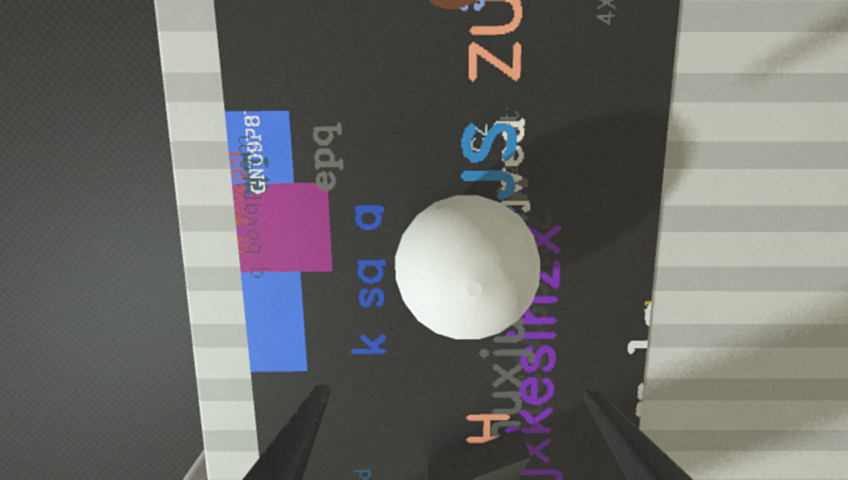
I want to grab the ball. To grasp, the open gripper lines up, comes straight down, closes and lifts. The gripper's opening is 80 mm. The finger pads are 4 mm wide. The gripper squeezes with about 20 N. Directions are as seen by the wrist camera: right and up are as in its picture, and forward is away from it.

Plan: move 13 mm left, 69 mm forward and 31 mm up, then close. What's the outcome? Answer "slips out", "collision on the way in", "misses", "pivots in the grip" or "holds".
collision on the way in
